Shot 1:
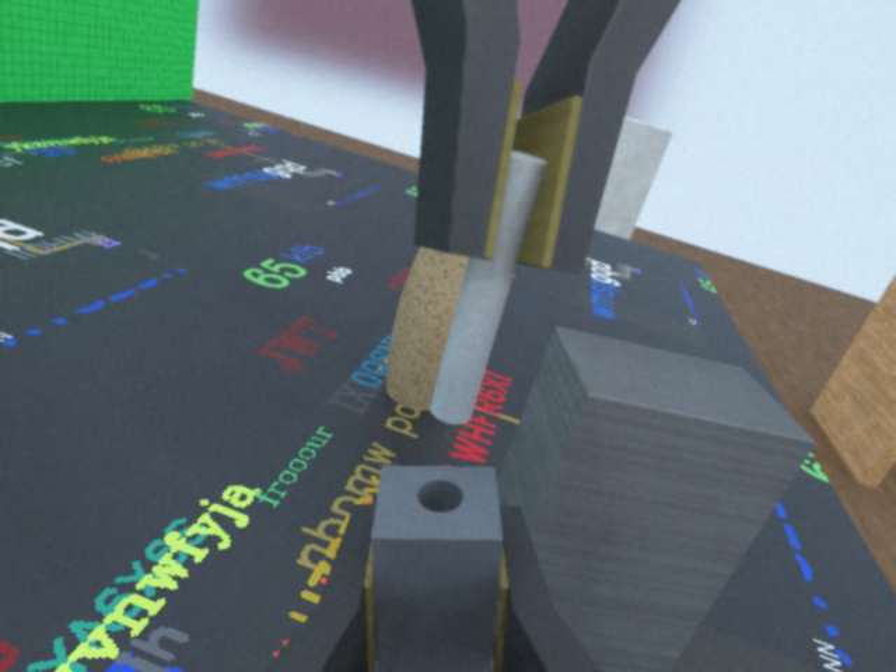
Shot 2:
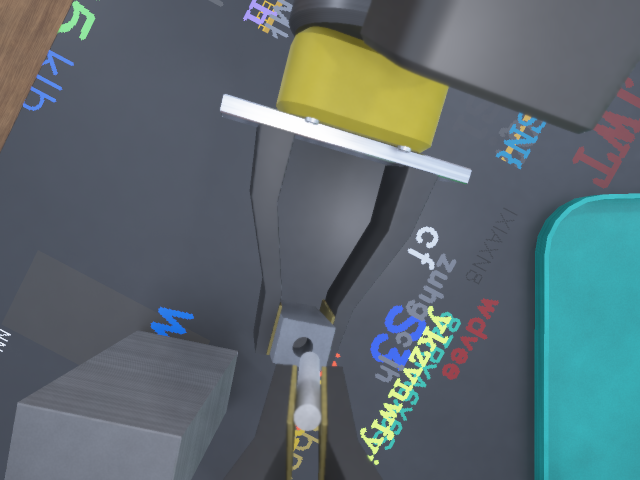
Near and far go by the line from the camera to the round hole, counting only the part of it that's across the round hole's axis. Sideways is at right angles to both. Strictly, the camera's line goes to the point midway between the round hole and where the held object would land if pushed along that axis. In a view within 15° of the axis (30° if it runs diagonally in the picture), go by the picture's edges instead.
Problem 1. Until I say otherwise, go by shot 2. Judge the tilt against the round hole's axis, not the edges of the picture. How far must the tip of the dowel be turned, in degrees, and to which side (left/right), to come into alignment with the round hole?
10 degrees, left

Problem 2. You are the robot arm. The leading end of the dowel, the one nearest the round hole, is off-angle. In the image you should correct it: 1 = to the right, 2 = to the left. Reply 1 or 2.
2

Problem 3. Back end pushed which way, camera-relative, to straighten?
Away from the camera.

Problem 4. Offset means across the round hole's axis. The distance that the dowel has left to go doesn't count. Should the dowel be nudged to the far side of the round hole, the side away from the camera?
Yes
